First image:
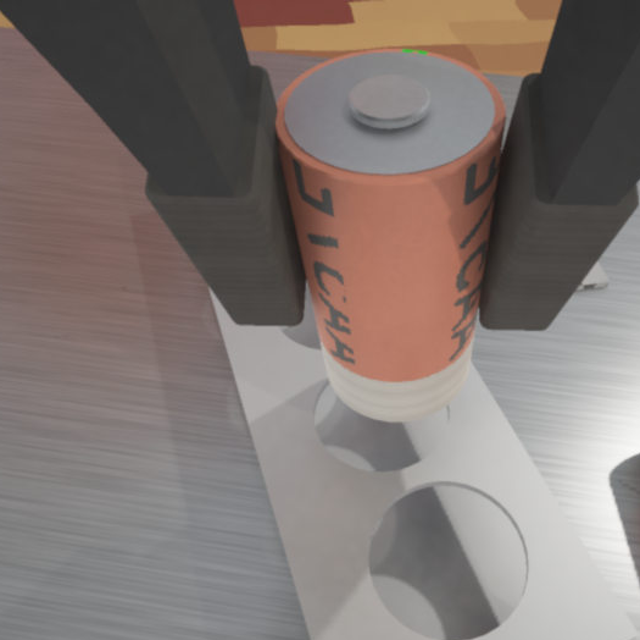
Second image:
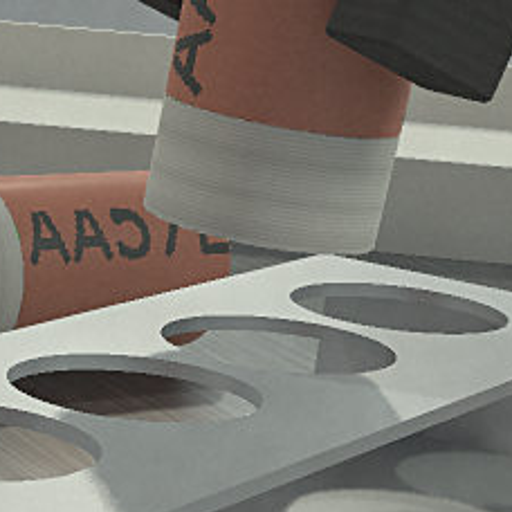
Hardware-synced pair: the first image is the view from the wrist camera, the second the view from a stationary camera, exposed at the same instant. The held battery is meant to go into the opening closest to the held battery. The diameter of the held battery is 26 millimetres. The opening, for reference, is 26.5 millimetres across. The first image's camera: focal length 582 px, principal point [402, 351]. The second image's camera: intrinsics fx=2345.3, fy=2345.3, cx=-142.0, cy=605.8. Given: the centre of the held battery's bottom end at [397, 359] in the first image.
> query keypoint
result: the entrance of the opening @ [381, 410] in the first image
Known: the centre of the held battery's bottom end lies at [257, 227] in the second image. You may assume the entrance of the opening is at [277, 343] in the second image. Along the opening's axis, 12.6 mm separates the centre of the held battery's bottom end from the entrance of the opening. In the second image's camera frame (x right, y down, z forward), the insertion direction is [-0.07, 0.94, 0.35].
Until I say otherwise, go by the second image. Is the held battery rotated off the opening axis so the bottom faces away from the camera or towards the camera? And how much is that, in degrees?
towards, 1 degree
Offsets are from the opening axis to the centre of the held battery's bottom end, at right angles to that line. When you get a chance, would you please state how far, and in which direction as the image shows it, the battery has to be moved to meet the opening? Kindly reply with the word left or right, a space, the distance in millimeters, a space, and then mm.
right 3.9 mm
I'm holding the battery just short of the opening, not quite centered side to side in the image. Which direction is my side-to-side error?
Leftward.
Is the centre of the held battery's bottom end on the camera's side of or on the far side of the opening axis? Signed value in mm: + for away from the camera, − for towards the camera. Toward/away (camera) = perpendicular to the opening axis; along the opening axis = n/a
0.5
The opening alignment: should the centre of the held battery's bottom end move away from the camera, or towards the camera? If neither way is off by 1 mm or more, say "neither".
neither
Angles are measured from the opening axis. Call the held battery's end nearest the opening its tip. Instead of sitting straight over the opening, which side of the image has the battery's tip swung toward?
Left
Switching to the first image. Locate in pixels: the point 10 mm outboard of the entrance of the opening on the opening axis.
[381, 380]
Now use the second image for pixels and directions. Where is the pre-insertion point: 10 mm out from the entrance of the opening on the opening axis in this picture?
[289, 256]
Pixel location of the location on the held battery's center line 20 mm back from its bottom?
[296, 46]
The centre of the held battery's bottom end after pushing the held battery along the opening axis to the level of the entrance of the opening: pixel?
[242, 338]
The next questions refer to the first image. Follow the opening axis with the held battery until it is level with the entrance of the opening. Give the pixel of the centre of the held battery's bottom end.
[396, 399]
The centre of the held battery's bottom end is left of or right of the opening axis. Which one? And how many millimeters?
right, 2.9 mm
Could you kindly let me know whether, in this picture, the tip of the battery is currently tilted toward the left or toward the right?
The tip is tilted toward the right.
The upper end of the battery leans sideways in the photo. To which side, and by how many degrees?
Left, 2°
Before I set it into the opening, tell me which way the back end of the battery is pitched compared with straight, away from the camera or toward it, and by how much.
Toward the camera by 4°
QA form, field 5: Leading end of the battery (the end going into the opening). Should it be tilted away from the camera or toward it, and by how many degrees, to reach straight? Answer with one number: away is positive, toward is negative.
-4°
